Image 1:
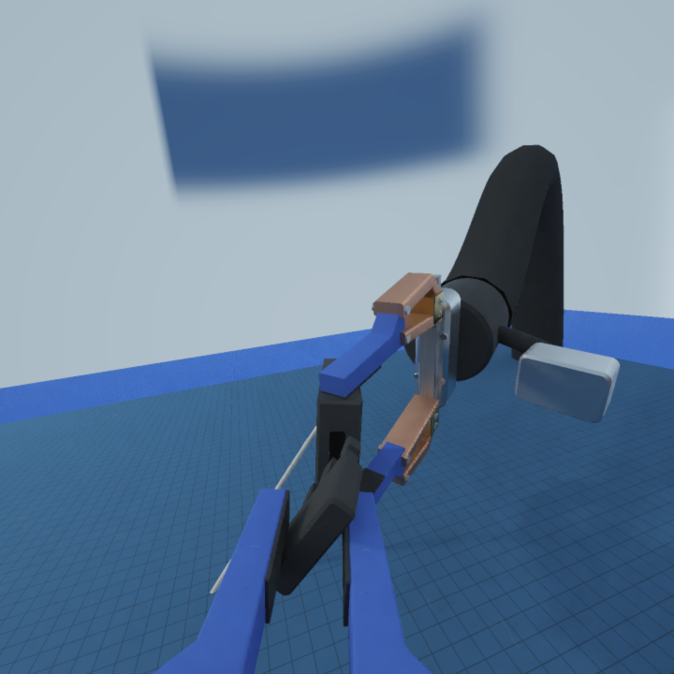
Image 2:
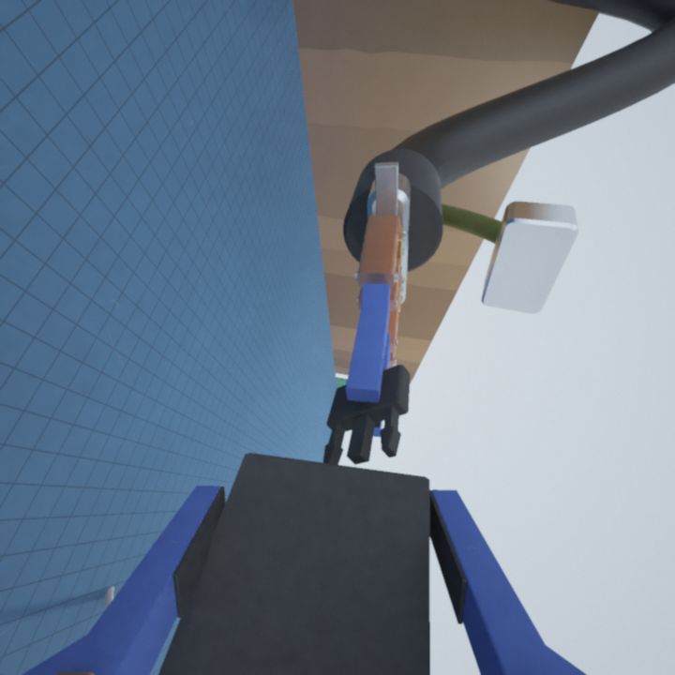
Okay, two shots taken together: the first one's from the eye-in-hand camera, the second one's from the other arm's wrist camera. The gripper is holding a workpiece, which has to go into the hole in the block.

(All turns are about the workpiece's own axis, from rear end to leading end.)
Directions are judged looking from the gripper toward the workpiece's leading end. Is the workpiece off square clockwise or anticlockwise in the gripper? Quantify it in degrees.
clockwise, 31 degrees
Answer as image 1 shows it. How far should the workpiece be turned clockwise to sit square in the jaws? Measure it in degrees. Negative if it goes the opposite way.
-31
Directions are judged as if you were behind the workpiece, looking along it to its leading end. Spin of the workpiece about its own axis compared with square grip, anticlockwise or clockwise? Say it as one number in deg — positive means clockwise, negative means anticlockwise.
31
